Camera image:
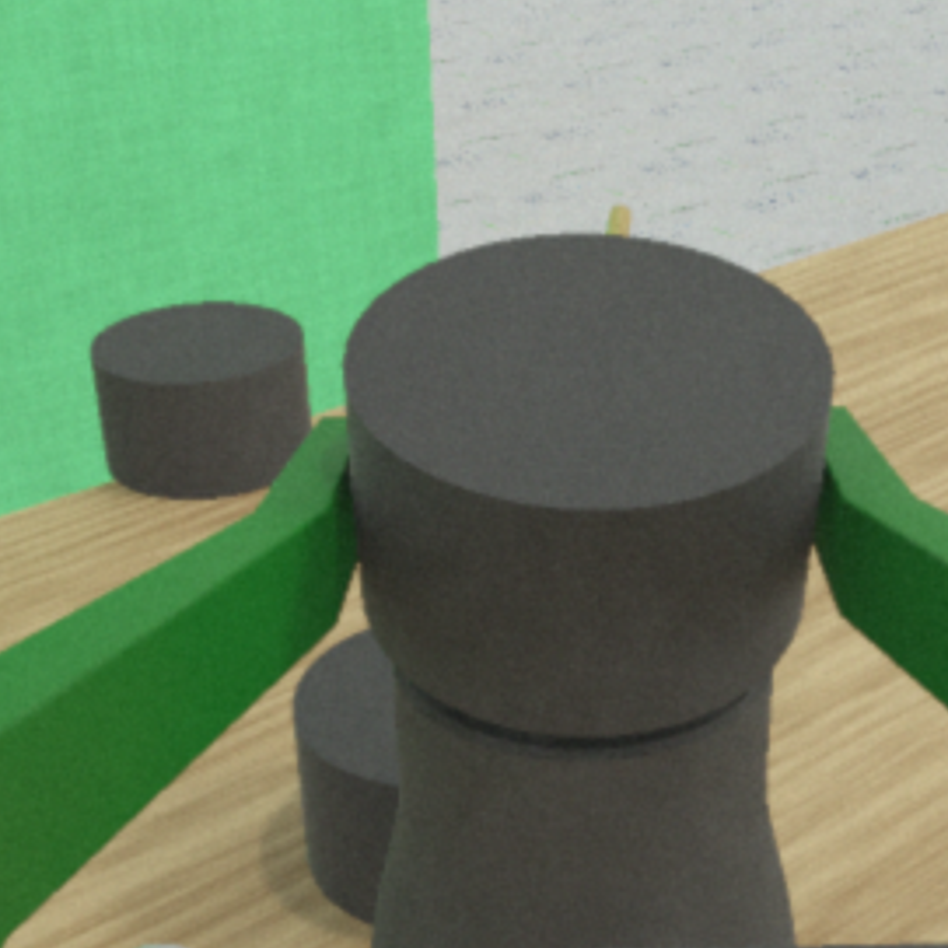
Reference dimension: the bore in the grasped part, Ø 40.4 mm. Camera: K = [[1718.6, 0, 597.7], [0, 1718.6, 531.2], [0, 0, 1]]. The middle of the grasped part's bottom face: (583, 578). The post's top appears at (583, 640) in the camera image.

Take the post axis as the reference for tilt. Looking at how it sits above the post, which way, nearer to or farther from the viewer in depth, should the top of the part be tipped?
Away from the viewer
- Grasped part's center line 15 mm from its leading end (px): (586, 459)
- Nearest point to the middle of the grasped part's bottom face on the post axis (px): (583, 580)
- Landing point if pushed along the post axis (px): (583, 638)
